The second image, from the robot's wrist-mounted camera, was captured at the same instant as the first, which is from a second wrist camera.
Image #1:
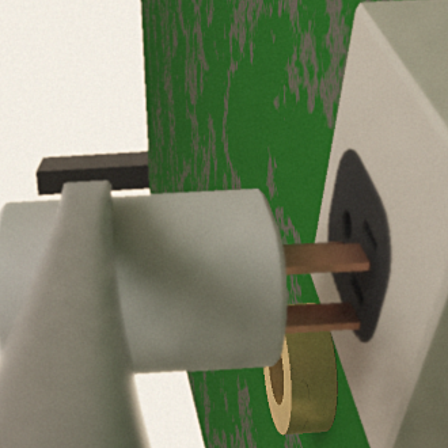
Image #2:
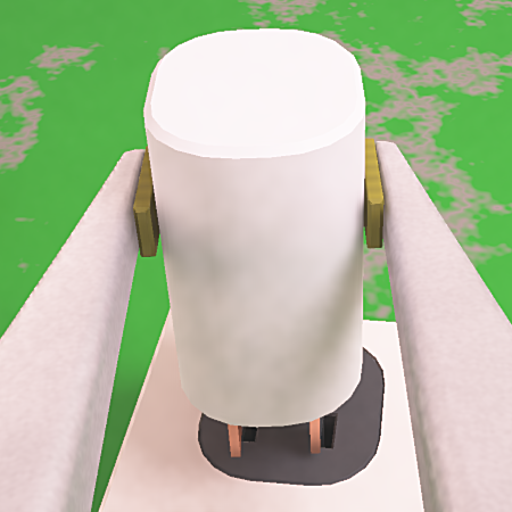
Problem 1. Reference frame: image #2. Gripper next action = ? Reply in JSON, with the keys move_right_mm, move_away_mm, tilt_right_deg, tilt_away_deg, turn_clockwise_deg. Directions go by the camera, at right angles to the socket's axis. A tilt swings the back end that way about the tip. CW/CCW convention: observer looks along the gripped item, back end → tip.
{"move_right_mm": 3.1, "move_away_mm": 3.7, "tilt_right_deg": 0, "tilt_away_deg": -1, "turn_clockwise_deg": 9}
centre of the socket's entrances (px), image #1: [355, 245]
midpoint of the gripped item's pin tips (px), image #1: [352, 270]
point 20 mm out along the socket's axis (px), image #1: [247, 252]
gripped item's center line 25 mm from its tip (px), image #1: [216, 278]
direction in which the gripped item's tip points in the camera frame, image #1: [1.00, -0.06, 0.02]
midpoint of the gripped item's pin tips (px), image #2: [275, 416]
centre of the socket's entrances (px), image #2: [293, 403]
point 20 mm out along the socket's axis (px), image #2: [290, 318]
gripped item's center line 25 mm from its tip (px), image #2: [268, 304]
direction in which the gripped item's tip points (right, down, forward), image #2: [0.01, 0.82, 0.57]
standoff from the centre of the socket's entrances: 1 mm
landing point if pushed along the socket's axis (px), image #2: [276, 421]
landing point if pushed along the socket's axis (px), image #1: [359, 270]

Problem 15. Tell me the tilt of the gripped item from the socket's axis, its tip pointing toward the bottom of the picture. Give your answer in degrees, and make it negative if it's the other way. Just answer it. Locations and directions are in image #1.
+1
